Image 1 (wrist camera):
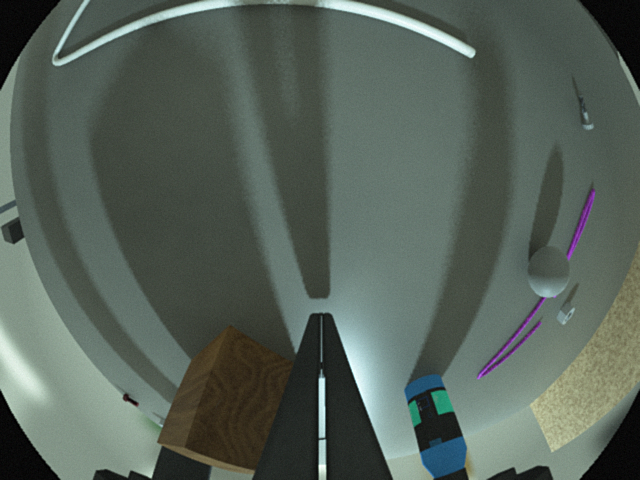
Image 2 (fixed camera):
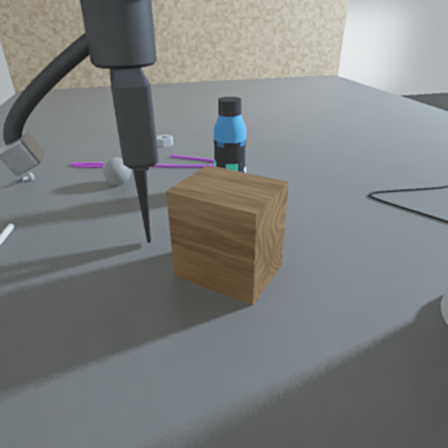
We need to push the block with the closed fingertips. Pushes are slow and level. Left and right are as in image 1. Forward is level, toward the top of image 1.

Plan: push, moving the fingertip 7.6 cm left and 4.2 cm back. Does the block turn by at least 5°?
Yes
